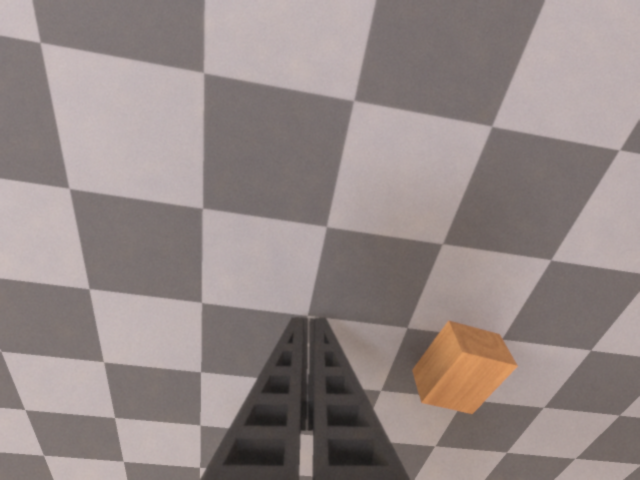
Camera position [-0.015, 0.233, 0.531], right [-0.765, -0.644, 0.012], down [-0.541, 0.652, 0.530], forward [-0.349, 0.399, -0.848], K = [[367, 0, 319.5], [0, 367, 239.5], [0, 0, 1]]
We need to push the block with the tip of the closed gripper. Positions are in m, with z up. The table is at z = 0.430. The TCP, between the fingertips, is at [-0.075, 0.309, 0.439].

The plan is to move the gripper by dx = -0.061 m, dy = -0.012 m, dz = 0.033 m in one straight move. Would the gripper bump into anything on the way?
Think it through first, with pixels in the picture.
Path of the gripper's tip: [308, 333] to [477, 476]
Height above the table: 0.009 m to 0.042 m
Nothing is in the way.
Answer: No.

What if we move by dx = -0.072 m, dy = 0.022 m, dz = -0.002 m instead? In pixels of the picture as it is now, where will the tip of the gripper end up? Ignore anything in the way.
[401, 429]

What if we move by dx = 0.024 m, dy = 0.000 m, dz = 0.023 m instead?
[240, 356]
